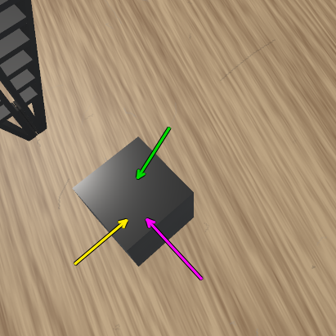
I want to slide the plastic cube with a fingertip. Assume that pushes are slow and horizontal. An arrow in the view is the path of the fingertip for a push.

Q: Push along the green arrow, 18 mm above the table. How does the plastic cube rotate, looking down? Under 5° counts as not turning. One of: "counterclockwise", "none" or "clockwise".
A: counterclockwise
